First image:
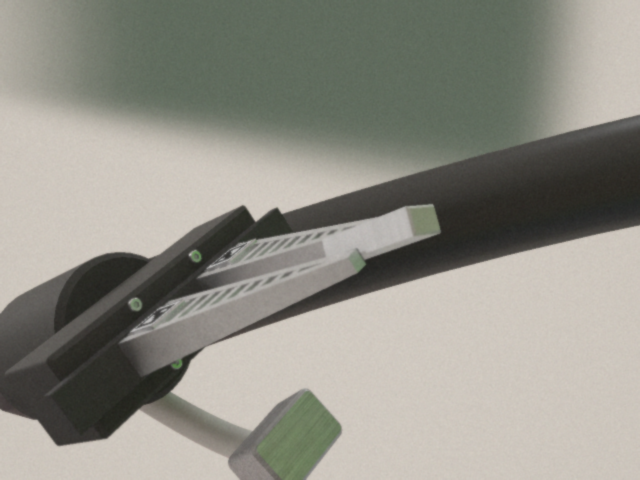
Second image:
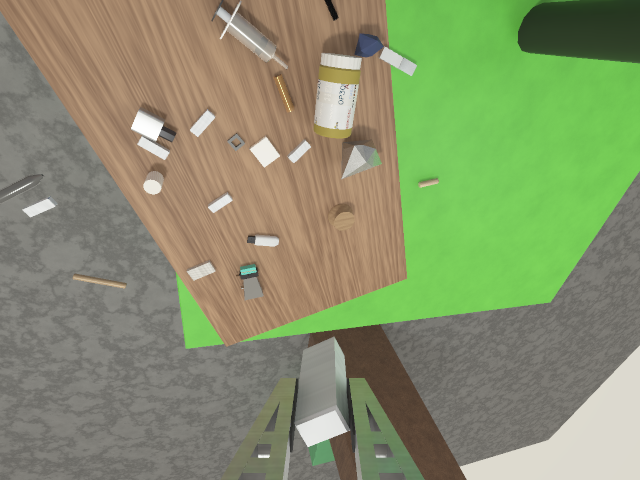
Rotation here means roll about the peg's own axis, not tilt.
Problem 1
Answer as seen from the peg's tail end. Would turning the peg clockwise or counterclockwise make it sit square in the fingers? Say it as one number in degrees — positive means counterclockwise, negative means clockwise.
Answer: -26.2
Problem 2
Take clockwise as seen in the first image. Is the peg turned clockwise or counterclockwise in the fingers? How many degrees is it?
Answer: Clockwise, 26.2°
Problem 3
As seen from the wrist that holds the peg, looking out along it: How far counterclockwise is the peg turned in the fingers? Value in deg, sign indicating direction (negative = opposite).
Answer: 26.2
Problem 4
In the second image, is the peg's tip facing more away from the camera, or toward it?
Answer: Away
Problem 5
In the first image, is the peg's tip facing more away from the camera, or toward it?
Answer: Toward
